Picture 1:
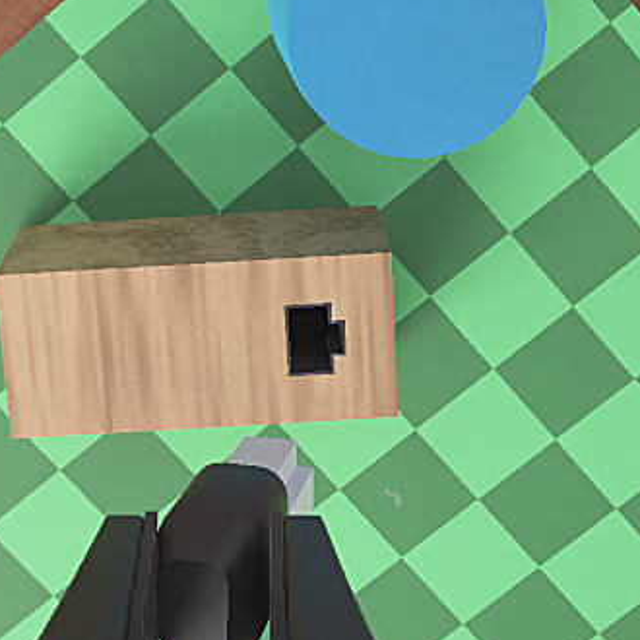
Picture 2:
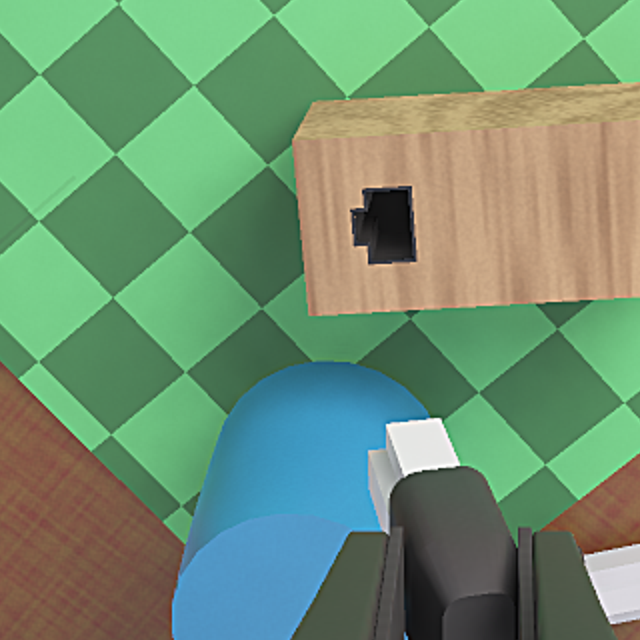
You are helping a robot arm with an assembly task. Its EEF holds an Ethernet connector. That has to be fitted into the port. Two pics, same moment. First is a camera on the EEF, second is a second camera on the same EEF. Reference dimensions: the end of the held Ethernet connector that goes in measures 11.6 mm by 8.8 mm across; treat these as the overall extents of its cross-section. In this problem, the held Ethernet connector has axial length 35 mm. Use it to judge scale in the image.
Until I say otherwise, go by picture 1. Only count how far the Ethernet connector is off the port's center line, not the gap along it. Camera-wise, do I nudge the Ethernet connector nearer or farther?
farther
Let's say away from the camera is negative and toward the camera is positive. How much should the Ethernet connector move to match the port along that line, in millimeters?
-9 mm
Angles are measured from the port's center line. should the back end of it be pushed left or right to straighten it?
right
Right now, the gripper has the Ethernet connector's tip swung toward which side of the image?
Right
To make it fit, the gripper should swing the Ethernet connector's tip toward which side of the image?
Left
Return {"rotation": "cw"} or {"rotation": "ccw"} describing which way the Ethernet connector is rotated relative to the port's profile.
{"rotation": "cw"}
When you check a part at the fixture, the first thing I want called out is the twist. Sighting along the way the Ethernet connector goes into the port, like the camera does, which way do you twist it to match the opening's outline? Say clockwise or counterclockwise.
counterclockwise
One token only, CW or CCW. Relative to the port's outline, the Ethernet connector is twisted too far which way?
CW
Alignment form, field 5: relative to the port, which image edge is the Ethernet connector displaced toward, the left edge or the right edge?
Left edge
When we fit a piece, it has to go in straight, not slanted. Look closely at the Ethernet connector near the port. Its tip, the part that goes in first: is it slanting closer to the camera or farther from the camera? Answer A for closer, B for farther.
B
